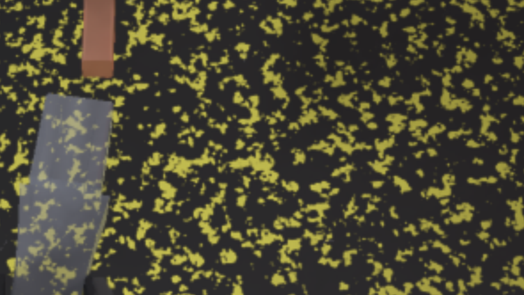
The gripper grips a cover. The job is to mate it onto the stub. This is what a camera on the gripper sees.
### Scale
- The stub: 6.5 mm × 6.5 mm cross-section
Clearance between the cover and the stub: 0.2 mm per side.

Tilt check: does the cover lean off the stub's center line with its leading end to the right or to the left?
Right
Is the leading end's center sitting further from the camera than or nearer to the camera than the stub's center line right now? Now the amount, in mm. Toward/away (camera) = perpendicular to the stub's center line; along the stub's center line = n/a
Nearer, 3 mm
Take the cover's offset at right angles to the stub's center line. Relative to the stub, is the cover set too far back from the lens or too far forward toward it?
Too far forward toward the lens, 3 mm.
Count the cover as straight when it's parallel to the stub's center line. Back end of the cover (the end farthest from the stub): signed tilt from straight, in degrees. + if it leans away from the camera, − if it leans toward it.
-12°
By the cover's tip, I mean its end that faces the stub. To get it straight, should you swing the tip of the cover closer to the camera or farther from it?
closer
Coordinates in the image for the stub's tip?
x=97, y=69
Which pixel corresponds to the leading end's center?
x=78, y=119
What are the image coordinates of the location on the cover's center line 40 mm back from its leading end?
x=48, y=290
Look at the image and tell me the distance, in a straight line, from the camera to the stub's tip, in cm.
18.4 cm
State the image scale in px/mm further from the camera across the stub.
2.6
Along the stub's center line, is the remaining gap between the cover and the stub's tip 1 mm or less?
No
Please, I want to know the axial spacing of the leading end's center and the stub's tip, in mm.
13 mm
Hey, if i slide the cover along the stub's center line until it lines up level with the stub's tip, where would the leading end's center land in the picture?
x=81, y=61
